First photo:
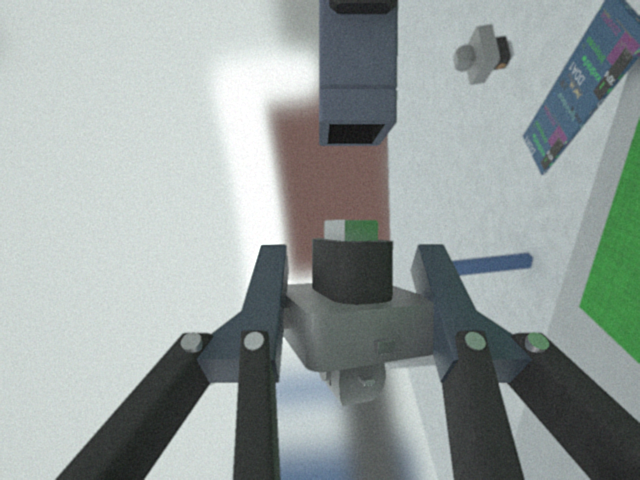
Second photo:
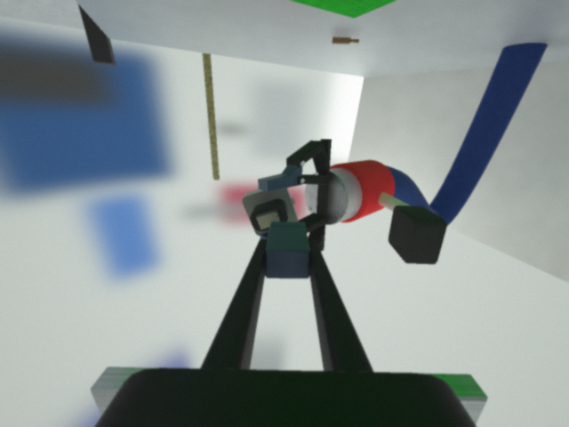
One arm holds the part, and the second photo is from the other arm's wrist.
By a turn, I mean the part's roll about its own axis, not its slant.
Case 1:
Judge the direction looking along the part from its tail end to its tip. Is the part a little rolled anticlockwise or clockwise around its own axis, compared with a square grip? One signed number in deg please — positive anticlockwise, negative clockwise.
-19

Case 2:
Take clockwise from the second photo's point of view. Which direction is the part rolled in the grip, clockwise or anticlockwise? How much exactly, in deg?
anticlockwise, 19°

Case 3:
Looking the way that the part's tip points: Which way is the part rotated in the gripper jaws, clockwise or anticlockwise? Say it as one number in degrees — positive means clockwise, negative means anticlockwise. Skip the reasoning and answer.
19

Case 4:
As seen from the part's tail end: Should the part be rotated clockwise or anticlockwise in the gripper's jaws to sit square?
anticlockwise
